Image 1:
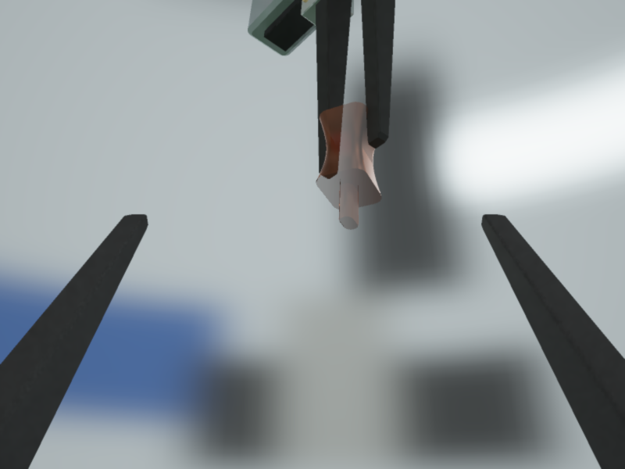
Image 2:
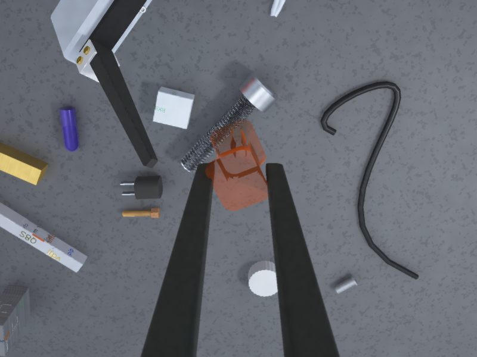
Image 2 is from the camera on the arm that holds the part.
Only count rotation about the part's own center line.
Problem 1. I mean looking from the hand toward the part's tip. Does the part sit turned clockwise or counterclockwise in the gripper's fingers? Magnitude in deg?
Counterclockwise, 24°

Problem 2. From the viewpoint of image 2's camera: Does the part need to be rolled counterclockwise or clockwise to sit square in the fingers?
Clockwise

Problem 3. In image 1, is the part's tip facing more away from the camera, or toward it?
Toward
